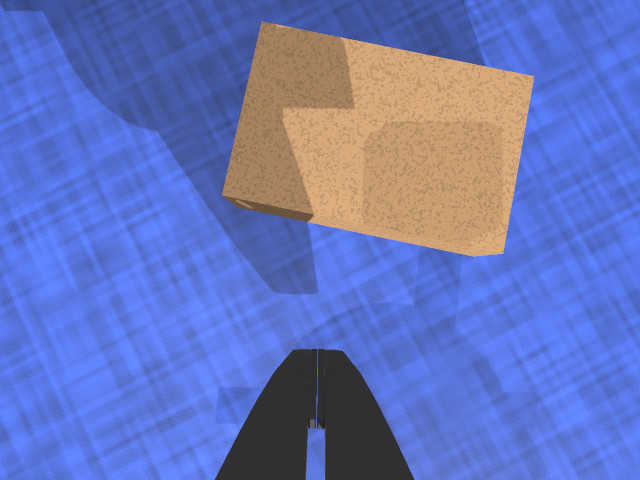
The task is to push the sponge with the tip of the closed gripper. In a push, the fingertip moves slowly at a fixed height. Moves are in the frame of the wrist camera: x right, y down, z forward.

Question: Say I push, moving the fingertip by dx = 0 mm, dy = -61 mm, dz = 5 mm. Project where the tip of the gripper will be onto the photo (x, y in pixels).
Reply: (318, 180)

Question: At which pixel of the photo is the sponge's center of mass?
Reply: (374, 146)

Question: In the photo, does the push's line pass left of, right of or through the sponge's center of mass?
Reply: Left of it

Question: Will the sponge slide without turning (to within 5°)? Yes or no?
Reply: No

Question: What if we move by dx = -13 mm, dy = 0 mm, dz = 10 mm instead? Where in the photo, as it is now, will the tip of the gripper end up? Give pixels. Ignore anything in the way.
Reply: (284, 346)
